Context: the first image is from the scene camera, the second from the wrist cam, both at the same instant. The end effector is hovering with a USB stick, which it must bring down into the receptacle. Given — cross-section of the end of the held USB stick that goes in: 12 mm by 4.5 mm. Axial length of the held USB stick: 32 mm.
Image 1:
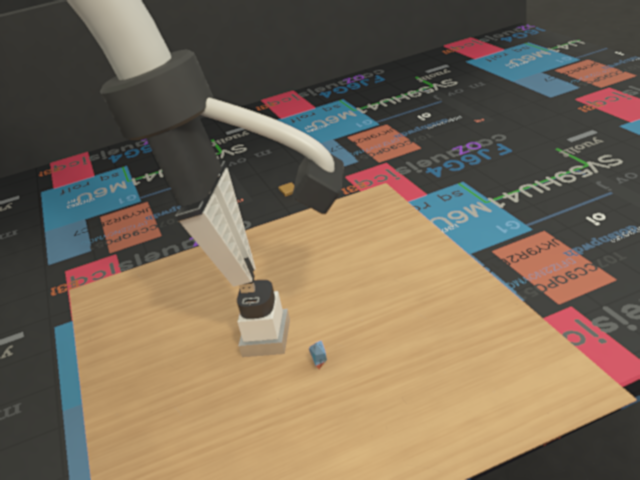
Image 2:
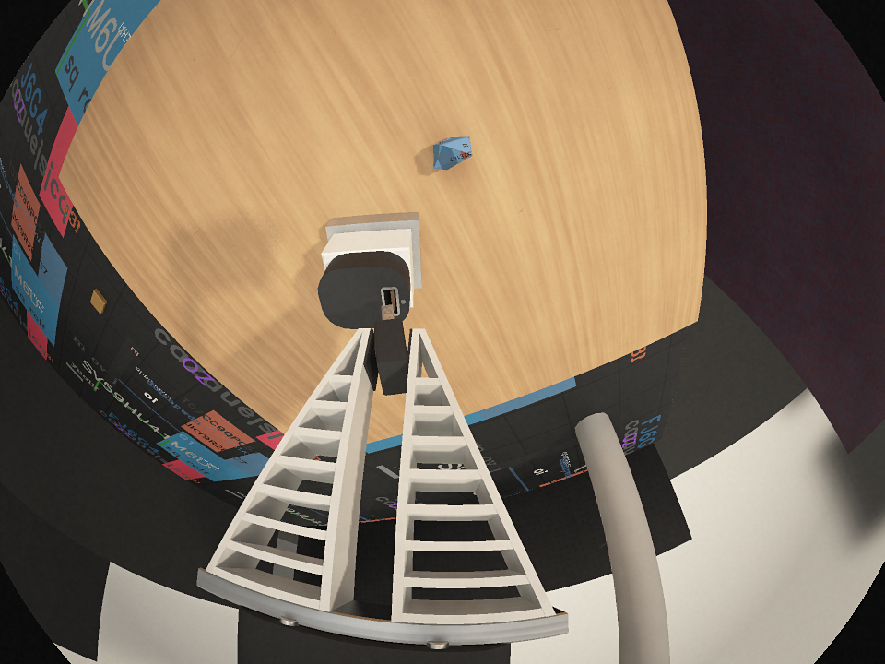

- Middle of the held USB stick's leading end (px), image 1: (248, 290)
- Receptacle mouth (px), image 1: (250, 300)
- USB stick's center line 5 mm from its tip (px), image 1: (246, 286)
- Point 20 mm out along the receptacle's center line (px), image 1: (245, 282)
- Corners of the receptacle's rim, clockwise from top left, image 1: (244, 299), (258, 298), (257, 301), (243, 302)
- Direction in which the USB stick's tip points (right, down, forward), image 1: [0.16, 0.76, 0.63]
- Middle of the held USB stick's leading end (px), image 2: (388, 317)
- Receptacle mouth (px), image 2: (390, 302)
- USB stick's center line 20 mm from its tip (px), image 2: (391, 352)
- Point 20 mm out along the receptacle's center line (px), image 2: (386, 332)
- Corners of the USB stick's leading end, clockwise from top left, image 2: (381, 305), (392, 304), (395, 328), (384, 330)
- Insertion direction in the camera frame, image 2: [-0.06, -0.64, 0.77]
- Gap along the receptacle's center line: 0.0110 m
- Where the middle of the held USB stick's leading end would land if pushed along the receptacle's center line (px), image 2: (390, 301)
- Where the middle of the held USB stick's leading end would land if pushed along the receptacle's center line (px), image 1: (251, 300)
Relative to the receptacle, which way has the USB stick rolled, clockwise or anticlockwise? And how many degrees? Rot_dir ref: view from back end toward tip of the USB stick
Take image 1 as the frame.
0°
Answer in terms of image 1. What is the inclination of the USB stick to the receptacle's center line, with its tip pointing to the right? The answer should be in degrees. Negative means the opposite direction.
2
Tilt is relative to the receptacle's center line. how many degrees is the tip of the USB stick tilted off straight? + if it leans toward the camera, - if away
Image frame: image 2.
-2°
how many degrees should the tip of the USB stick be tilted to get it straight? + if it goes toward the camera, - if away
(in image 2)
+2°
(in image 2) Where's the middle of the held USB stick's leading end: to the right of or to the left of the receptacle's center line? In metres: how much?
0.0000 m
